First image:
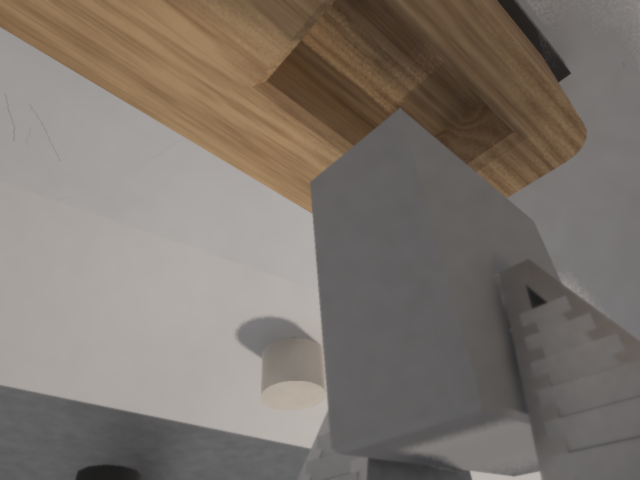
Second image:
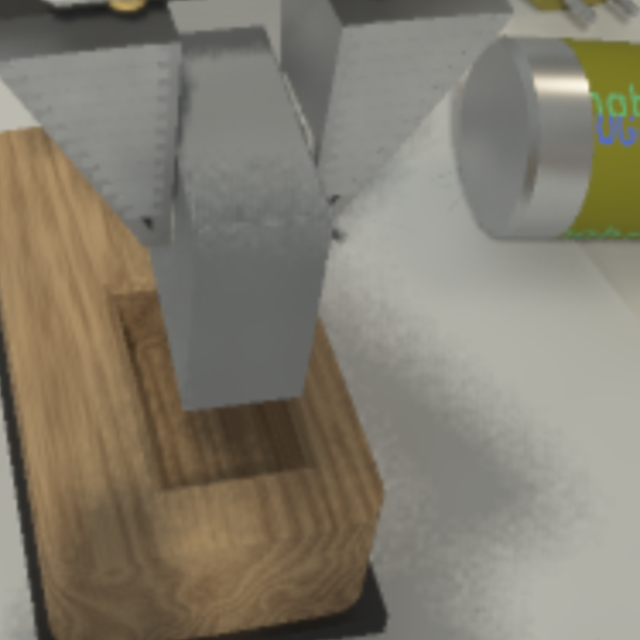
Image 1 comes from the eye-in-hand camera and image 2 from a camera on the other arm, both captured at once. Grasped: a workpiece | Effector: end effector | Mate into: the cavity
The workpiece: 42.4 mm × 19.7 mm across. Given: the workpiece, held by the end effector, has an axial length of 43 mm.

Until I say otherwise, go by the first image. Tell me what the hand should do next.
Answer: Tilt the workpiece's rear end 3 degrees left and 5 degrees to the near side, pivoting on its leading end. Shift the workpiece 3 mm left and 5 mm to the near side. Then guide it straight in.
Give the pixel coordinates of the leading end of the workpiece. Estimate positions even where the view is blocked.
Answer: [430, 200]
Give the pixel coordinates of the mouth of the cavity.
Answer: [397, 113]
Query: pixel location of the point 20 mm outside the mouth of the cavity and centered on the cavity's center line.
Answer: [408, 176]
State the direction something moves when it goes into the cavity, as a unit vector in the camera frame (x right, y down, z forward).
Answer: [0.00, -0.76, 0.65]
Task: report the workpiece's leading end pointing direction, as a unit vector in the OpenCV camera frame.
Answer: [-0.08, -0.80, 0.59]
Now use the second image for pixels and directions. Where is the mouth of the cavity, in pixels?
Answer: [206, 369]
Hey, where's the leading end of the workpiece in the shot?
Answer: [217, 305]
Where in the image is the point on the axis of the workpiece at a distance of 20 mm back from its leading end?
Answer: [225, 226]
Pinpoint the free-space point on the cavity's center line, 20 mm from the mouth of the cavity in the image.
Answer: [209, 292]
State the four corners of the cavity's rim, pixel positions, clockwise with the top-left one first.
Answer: [113, 287], [242, 269], [308, 460], [162, 483]
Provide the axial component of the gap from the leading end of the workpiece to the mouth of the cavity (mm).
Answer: 22 mm
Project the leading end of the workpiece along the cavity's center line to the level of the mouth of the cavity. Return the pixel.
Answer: [213, 391]
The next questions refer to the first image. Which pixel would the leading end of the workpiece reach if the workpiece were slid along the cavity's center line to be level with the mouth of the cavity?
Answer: [414, 127]
